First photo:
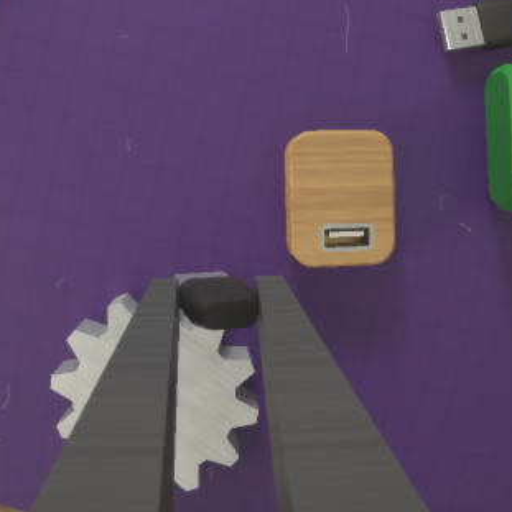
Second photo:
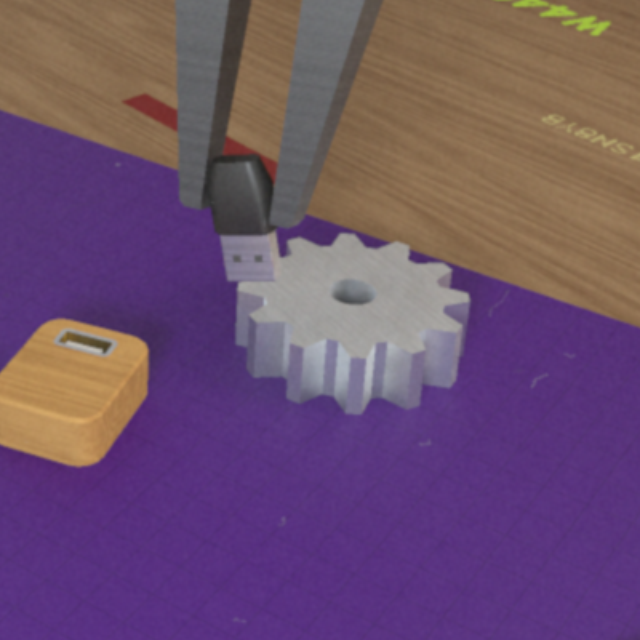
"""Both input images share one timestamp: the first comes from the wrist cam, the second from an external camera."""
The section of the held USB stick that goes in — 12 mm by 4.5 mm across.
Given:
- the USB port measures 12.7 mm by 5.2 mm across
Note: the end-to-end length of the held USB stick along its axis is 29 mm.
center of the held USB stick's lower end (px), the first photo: (199, 282)
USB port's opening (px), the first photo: (347, 237)
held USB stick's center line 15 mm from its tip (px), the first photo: (213, 297)
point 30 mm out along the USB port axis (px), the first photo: (371, 247)
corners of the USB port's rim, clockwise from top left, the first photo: (323, 228), (369, 227), (369, 246), (324, 247)
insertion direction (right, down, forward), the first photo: [-0.07, 0.00, 1.00]
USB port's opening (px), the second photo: (85, 342)
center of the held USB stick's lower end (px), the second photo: (254, 277)
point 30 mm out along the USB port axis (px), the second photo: (84, 237)
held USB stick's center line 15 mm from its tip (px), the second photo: (245, 217)
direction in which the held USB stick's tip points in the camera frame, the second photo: [0.18, 0.94, 0.30]
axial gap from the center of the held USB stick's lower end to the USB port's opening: 24.7 mm
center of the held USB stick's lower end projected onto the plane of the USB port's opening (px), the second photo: (250, 365)
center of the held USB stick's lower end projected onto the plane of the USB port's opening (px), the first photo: (201, 269)
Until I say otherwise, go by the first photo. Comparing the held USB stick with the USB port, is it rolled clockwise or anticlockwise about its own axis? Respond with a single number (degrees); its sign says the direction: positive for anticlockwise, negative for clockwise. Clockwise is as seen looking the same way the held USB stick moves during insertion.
0.0
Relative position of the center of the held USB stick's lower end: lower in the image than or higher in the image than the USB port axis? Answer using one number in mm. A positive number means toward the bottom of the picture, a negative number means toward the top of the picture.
8.4
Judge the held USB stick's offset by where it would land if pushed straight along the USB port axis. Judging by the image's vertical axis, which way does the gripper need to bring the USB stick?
Up
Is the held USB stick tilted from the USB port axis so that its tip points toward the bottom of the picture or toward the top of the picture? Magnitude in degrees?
5.1° up
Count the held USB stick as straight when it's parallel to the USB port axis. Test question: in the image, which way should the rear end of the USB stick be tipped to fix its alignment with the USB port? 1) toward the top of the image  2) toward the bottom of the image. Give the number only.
1
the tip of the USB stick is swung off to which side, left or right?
left
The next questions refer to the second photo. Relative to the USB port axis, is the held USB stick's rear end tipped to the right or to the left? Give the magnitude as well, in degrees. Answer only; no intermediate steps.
10.3° left
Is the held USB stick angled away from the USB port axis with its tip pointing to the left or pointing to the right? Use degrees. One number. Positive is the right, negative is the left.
10.3
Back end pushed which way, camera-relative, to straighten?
Toward the camera.
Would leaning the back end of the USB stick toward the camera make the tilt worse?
No
